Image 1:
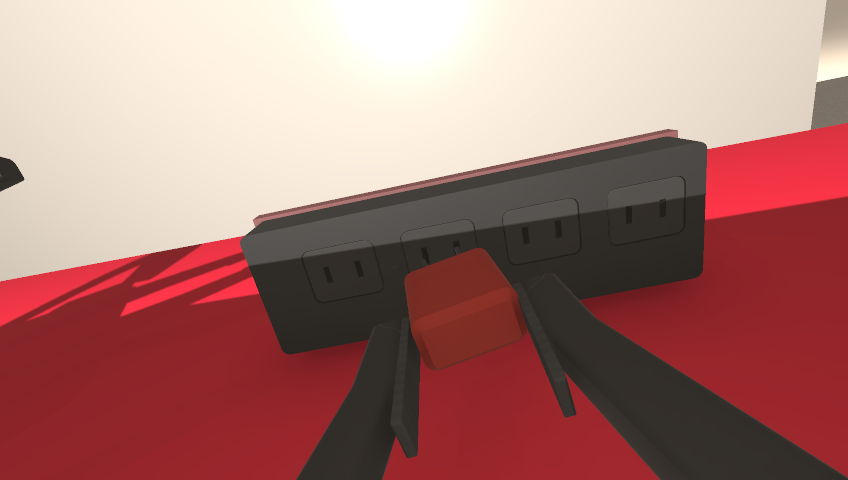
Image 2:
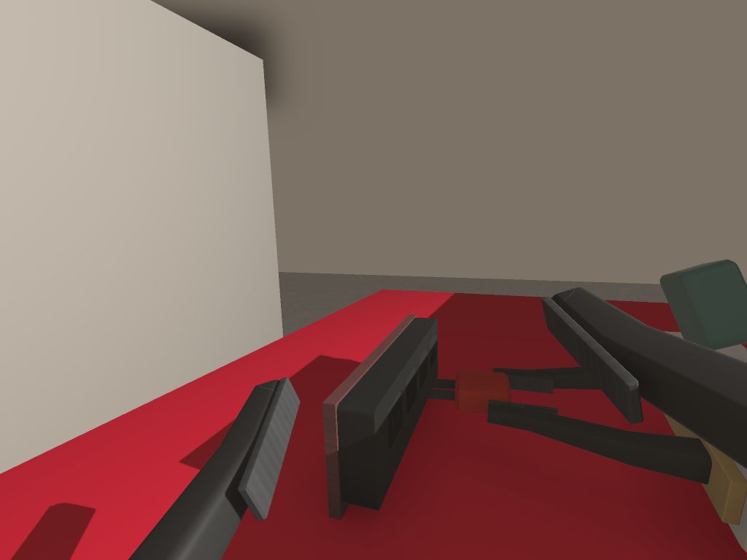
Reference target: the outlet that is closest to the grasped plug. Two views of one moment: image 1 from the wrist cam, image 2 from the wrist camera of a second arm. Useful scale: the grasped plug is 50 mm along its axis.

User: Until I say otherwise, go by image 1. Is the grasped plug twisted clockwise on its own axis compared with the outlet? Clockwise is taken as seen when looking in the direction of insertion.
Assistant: no
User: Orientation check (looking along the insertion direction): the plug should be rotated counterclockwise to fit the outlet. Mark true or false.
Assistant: False
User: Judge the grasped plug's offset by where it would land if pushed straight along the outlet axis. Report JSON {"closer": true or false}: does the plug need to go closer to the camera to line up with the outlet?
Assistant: {"closer": false}
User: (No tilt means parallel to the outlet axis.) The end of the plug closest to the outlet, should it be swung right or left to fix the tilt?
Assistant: It should be swung right.
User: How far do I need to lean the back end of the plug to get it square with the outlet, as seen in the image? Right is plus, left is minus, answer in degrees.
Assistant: -5.4°
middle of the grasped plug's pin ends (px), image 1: x=442, y=260
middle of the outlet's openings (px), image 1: x=441, y=252
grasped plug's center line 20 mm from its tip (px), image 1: x=451, y=283
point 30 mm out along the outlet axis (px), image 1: x=446, y=288
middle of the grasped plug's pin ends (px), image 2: x=429, y=388
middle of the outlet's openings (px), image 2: x=411, y=389
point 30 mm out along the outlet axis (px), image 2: x=457, y=394
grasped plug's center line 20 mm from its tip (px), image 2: x=460, y=390
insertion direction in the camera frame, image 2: [-0.95, -0.02, 0.33]
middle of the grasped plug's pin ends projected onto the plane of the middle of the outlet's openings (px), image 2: x=411, y=386
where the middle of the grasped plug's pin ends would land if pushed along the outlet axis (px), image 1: x=440, y=248
